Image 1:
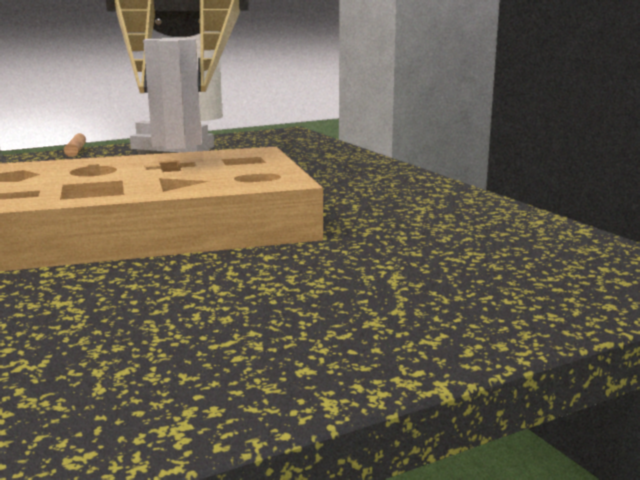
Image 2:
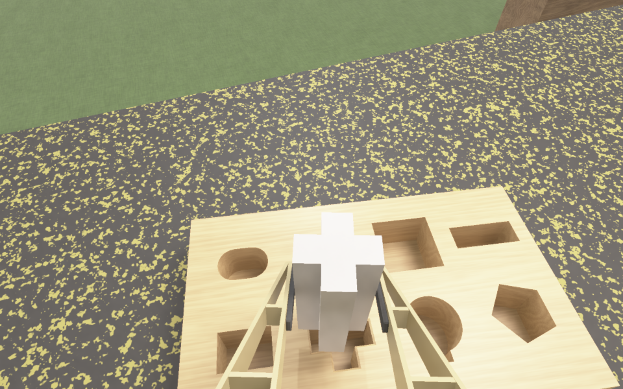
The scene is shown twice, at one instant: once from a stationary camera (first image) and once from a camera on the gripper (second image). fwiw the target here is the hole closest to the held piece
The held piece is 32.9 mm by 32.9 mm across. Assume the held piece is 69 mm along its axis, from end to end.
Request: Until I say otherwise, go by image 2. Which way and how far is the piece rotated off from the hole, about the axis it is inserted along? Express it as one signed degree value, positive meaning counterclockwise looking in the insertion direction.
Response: -9°
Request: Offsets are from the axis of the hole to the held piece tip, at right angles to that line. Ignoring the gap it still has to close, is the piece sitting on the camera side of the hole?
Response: No
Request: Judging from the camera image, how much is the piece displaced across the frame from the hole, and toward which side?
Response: 6 mm toward the left
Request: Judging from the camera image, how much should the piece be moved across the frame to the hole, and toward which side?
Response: 6 mm toward the right
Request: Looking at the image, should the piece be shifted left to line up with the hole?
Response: No
